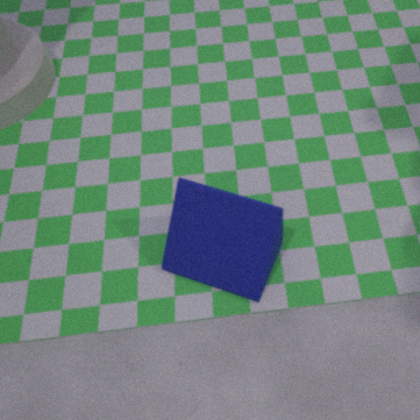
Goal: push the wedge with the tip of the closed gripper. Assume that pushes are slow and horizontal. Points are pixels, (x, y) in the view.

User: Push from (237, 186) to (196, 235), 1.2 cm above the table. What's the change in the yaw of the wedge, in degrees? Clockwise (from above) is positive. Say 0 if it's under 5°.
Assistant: -39
